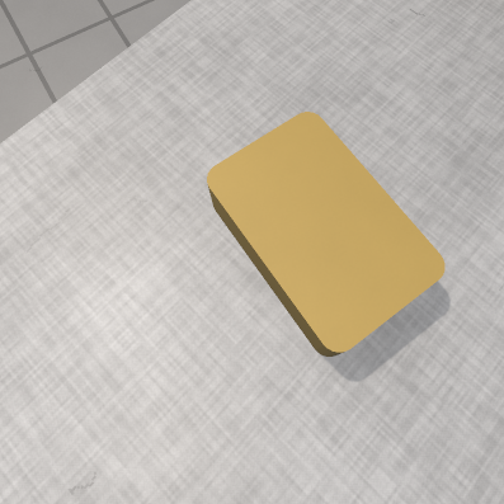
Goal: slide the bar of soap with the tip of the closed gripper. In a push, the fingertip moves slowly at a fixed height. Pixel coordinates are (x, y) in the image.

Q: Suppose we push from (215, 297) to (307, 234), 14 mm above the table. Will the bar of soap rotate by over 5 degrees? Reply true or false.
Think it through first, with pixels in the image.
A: In the image, it goes mostly right.
The center of mass is at (318, 230).
The push's line passes through the center of mass.
Pushing right, through the center of mass, slides it with almost no turn.
Answer: false
